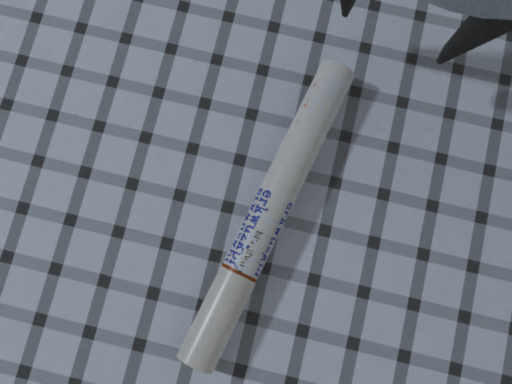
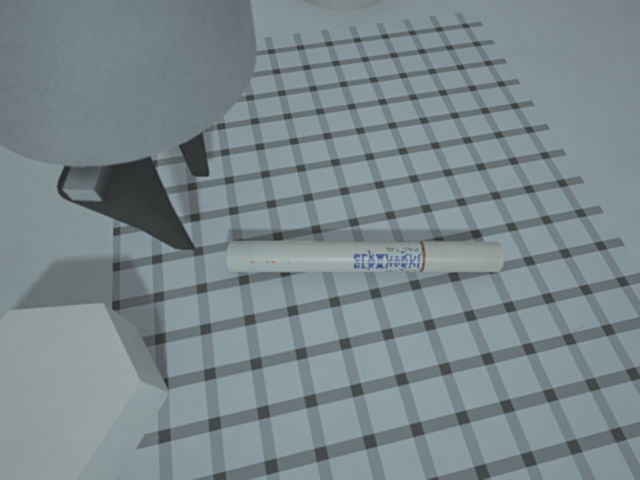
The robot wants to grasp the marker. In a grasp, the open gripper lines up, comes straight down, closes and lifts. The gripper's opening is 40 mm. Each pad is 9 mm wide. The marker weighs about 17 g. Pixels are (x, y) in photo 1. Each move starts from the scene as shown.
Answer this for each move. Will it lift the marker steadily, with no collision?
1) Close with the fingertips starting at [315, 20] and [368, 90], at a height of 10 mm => No
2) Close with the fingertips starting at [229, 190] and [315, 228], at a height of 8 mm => Yes
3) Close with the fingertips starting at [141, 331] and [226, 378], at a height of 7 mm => Yes
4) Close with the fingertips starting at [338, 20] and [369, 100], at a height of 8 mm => No
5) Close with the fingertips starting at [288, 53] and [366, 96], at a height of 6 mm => Yes
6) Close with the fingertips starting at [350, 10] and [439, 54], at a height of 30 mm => No
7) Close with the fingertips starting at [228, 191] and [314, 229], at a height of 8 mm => Yes
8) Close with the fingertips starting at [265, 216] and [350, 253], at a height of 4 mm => No
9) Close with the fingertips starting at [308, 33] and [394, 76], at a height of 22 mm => No
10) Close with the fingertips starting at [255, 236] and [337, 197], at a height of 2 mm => No
